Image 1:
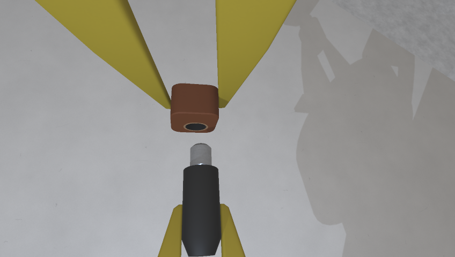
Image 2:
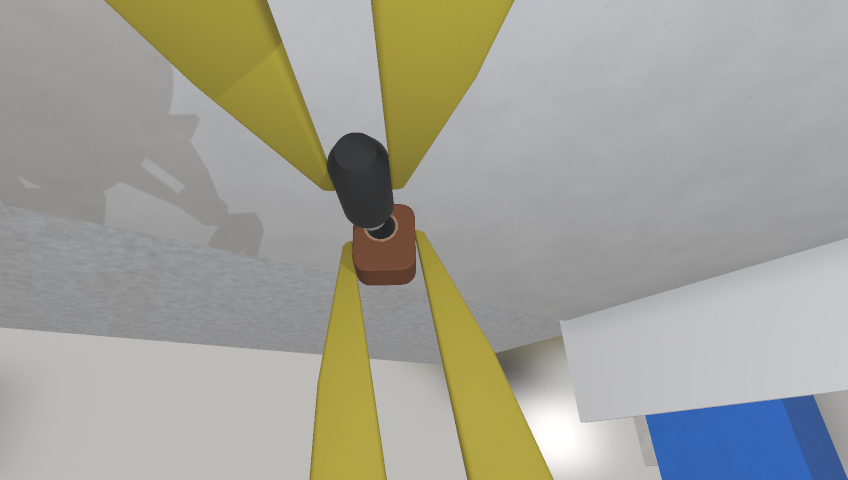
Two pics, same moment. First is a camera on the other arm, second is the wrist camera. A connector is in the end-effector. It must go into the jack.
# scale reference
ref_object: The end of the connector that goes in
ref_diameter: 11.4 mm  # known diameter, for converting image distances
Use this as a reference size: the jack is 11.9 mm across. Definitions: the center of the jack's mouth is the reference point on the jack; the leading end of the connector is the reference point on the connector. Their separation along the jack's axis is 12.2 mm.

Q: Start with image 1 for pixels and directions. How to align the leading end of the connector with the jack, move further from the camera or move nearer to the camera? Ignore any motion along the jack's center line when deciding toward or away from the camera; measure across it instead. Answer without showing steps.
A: Further

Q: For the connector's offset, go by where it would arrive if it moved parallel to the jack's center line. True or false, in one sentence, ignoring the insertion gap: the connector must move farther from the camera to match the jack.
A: True, it must move farther from the camera.

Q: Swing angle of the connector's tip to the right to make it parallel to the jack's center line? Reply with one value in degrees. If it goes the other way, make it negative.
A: 0.7

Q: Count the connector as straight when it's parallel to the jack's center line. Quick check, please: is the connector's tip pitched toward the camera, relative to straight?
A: No

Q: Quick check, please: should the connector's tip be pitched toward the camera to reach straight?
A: Yes
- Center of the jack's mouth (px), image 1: (195, 126)
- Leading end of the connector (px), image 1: (200, 146)
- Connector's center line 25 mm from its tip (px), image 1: (201, 191)
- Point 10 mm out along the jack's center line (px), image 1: (195, 143)
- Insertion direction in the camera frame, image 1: [-0.03, -0.94, 0.35]
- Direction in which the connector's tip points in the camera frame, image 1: [-0.06, -0.87, 0.49]
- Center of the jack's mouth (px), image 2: (380, 226)
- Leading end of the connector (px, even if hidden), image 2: (371, 217)
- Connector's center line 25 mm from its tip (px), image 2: (365, 192)
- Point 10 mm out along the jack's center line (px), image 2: (379, 214)
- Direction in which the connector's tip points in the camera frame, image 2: [-0.01, 0.31, 0.95]
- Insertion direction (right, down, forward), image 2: [-0.01, 0.45, 0.89]
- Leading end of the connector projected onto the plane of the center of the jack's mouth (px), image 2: (374, 232)
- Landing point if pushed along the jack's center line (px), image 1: (200, 125)

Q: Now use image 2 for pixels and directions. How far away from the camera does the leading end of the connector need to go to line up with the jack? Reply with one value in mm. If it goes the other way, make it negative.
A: 2.4
